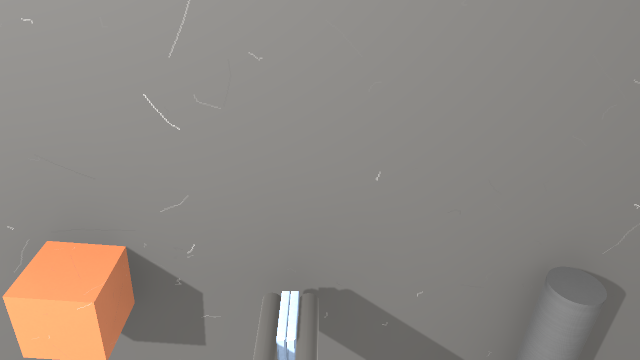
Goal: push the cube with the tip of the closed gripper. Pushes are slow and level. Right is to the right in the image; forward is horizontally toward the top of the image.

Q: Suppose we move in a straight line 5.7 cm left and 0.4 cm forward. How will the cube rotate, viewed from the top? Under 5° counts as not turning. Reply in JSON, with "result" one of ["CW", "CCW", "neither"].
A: {"result": "neither"}

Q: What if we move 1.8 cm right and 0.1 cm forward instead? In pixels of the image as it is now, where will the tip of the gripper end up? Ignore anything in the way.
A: (351, 308)

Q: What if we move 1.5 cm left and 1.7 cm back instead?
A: (245, 347)
